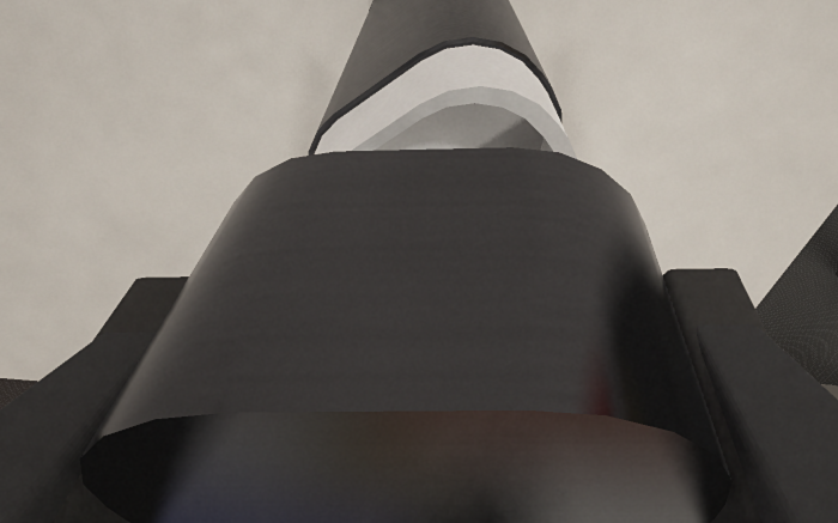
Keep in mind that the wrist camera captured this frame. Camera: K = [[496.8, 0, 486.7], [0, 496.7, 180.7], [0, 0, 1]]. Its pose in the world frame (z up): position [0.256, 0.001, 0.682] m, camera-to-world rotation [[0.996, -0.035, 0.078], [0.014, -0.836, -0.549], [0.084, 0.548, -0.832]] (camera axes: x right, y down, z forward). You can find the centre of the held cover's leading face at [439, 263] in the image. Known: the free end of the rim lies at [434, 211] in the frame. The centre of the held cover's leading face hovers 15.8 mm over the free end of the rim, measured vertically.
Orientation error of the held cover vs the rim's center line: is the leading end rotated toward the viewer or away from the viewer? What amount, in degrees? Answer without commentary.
6° toward
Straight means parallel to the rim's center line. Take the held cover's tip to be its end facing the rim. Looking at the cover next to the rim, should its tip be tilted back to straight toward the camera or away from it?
Its tip should be tilted back away from the camera.
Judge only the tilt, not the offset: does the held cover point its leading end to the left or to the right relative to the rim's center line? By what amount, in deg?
5° right
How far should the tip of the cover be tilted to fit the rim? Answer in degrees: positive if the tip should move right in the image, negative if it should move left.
-5°
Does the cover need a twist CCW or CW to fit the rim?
It needs a 32° twist CCW.
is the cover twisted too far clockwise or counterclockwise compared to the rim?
clockwise
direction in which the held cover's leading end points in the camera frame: [0.01, -0.64, 0.77]
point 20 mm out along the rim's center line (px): [434, 300]
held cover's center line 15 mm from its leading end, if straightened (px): [440, 353]
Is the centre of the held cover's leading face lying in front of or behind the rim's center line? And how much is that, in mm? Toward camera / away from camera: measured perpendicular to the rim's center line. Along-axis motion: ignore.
2.8 mm in front
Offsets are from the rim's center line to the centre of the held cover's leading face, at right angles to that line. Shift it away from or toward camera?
Away
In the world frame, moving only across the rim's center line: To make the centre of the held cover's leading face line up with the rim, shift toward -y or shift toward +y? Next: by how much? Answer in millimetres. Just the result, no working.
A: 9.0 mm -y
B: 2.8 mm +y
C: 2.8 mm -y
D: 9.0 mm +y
C
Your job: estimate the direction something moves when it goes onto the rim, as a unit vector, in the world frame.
[0.00, 0.00, -1.00]
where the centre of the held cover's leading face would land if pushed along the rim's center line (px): [439, 197]
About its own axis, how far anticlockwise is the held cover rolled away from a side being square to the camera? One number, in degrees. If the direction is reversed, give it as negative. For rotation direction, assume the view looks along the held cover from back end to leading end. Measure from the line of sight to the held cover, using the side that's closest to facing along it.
+9
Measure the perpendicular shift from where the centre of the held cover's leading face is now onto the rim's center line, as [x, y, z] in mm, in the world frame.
[-0.8, -2.8, 0.0]
